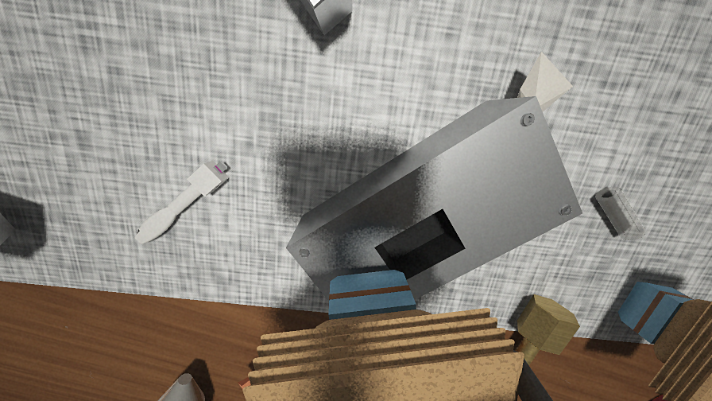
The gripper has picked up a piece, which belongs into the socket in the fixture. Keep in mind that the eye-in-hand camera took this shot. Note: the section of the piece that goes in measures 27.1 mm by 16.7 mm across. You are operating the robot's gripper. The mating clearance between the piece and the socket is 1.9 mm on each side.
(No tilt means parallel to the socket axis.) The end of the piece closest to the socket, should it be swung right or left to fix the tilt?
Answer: It should be swung right.
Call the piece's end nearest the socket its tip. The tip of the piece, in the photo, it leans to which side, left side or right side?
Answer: left
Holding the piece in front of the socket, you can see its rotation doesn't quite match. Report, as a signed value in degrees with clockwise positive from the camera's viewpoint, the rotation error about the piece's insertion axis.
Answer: +27 degrees
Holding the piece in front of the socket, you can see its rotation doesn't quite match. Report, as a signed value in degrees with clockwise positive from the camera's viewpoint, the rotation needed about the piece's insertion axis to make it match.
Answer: -27 degrees
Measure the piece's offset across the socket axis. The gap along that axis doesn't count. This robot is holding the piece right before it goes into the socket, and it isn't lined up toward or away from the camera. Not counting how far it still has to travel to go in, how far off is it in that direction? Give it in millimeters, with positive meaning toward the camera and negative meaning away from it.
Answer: -7.5 mm
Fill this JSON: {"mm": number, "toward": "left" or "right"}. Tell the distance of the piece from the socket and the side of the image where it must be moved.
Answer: {"mm": 24.2, "toward": "right"}
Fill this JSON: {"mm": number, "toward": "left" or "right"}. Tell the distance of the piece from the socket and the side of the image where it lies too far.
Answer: {"mm": 24.2, "toward": "left"}
